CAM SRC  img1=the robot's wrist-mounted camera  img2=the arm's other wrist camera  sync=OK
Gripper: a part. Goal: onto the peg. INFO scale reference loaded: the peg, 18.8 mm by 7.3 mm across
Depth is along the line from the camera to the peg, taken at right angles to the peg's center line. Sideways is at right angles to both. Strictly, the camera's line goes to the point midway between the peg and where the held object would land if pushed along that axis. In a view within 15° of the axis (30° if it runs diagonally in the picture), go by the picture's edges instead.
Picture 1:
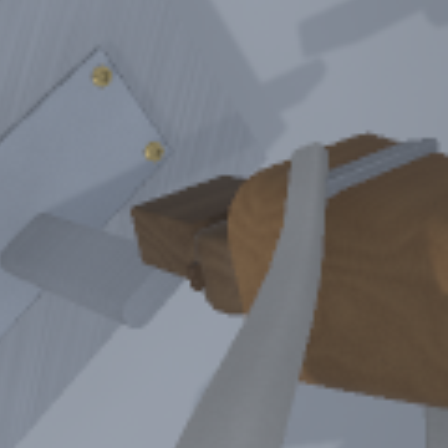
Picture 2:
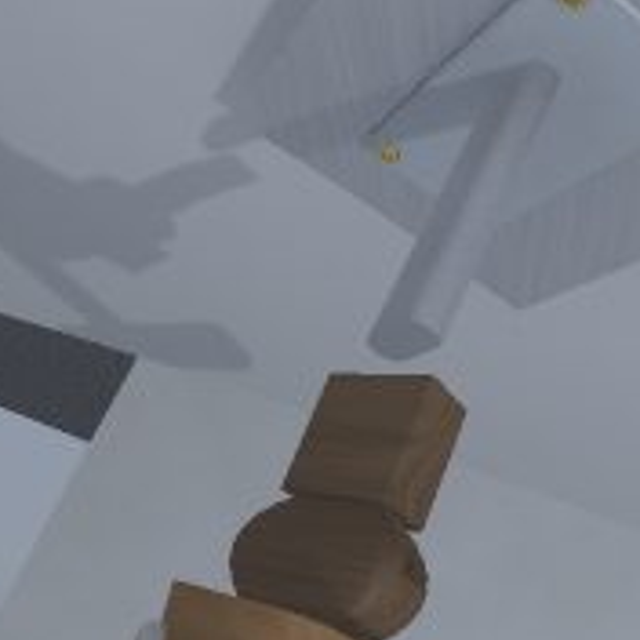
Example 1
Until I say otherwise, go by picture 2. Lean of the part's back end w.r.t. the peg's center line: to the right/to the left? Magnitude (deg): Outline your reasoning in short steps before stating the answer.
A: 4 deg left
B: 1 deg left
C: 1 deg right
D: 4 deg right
Leading end at [397, 391]
30 mm back along its center line: [333, 549]
If it were straight, that would be at [322, 545]
The difference has a component of 11.8 px to the right
At about 6.11 px/mm, that's 11.8 / 6.11 = 1.9 mm
Its back end leans asin(1.9 / 30) = 4° that way, so its leading end points to the left
Answer: D
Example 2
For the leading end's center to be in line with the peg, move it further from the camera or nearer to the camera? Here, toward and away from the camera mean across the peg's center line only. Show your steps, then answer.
Picture 2: leading end at [397, 391], peg at [402, 342]
Picture 1: leading end at [184, 218], peg at [156, 290]
Let g be the gap along the axis, d the offset away from picture 2's camera, and s the offset to the right in picture 2
s ≈ 2.7 mm
In picture 2 it looks 8.0 mm out along the axis: 0.91 g + 0.41 d = 8.0
In picture 1 it looks -15.7 mm across the axis (down is positive): -0.99 d - 0.14 s = -15.7
Solving: g = 1.8 mm, d = 15.5 mm
Answer: Nearer
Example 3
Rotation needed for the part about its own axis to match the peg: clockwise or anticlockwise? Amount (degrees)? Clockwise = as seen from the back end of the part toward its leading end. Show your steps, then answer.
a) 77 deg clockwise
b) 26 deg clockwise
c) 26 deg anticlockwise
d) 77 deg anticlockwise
Across its leading end, its midline runs from [346, 389] to [452, 393]
Matched to the peg, that would run from [367, 404] to [430, 376]
So it's rolled about 26° clockwise
Answer: c
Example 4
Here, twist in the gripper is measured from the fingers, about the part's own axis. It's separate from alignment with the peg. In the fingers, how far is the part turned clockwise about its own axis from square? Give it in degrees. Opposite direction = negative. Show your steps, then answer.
Across its leading end, its midline runs from [346, 389] to [452, 393]
Square in the fingers, that would run from [368, 404] to [430, 375]
So it's rolled about 27° clockwise
Answer: 27
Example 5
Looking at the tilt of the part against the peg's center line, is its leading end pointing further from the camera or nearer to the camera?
Further
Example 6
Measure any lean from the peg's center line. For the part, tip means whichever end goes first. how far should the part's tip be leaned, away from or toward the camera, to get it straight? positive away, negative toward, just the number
-2°
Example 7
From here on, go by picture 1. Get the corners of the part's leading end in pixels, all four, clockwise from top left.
[128, 207], [225, 173], [236, 227], [142, 264]
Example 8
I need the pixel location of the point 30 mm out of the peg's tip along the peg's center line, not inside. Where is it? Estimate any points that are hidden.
[252, 322]
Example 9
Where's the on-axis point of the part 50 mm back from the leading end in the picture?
[350, 259]
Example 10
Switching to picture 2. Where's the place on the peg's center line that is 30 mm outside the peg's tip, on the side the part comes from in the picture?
[320, 509]
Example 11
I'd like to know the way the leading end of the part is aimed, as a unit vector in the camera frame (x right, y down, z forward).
[0.39, -0.90, 0.22]
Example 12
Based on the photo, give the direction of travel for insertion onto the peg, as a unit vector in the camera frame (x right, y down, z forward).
[0.45, -0.88, 0.18]
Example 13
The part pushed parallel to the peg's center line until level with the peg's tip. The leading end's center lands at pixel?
[401, 382]
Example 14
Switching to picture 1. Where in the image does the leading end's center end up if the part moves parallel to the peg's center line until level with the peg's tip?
[179, 216]
